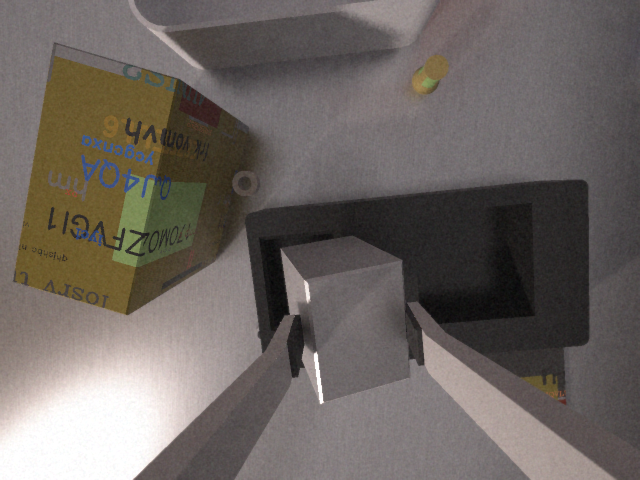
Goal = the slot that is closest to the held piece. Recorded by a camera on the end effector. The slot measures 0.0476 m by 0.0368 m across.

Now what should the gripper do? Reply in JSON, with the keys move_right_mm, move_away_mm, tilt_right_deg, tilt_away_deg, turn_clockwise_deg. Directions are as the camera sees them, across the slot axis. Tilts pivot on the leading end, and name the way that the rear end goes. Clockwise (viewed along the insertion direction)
{"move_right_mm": -10.3, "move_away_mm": 3.5, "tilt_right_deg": -18, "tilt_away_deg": 2, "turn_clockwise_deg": 1}

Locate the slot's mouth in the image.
[303, 281]

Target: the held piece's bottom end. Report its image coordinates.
[322, 287]

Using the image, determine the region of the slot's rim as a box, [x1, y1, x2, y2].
[263, 233, 341, 327]

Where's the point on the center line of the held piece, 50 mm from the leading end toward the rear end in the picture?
[359, 330]

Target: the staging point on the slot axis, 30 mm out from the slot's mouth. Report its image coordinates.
[296, 299]

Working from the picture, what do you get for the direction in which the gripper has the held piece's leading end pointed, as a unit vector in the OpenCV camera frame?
[-0.27, -0.17, 0.95]

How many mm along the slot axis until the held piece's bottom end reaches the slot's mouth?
13.5 mm

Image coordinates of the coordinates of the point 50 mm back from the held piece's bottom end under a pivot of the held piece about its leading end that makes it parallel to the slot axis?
[317, 326]

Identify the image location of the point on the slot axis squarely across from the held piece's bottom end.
[300, 288]

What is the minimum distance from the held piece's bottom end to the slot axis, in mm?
10.9 mm
